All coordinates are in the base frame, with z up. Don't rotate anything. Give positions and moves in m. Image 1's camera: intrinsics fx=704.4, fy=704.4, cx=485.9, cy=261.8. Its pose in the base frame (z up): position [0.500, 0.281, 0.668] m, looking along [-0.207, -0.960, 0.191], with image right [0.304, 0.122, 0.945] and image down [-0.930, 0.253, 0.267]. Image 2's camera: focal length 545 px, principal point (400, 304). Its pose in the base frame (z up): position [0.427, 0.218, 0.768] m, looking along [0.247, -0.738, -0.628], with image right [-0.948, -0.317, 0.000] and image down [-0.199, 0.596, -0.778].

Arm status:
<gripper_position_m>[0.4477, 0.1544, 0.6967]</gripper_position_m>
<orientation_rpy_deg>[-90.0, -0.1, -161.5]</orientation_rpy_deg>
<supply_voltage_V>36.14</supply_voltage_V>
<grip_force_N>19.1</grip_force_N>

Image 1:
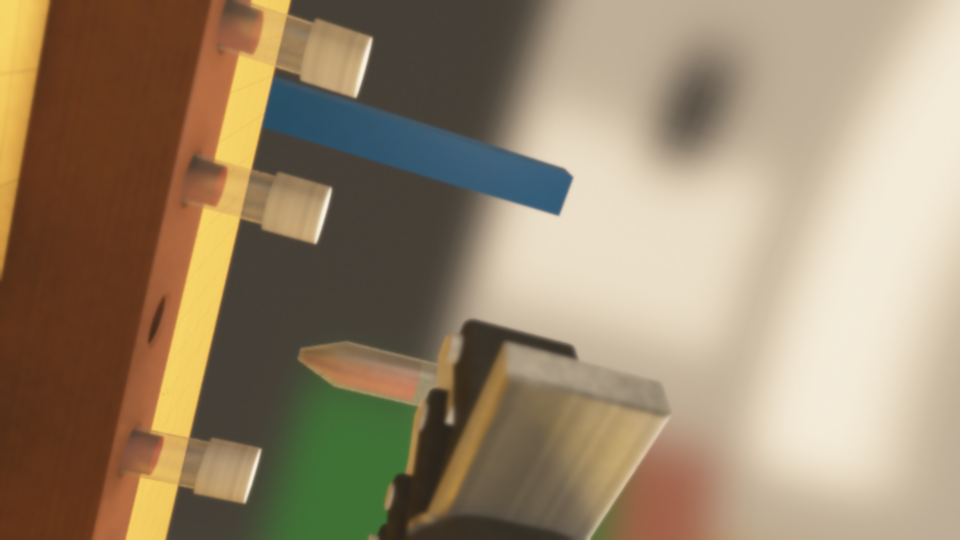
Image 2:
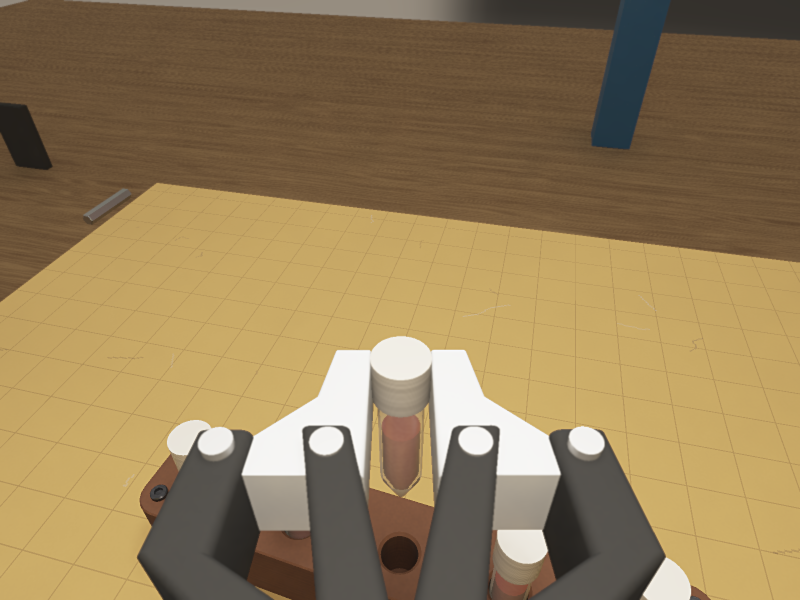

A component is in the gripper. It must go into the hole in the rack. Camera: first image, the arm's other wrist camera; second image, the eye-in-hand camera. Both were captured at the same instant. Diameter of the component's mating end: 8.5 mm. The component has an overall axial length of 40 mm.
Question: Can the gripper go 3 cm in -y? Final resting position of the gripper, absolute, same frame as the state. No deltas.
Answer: [0.4477, 0.1244, 0.6967]

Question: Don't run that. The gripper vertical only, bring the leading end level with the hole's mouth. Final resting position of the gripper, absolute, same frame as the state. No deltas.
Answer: [0.4477, 0.1544, 0.6718]
